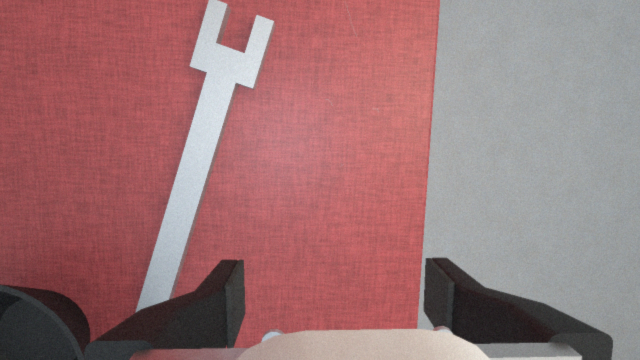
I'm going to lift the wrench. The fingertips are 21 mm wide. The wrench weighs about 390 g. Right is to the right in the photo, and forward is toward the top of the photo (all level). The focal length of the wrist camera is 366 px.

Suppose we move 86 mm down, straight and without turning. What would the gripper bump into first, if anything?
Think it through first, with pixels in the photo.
Path of the gripper's tip: [335, 285] to [324, 226]
Height above the table: 114 mm to 28 mm
Nothing is in the way.
Answer: Nothing

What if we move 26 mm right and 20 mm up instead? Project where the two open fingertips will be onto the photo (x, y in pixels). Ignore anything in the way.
[314, 311] and [519, 308]

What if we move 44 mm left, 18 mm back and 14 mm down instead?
[146, 314] and [309, 312]
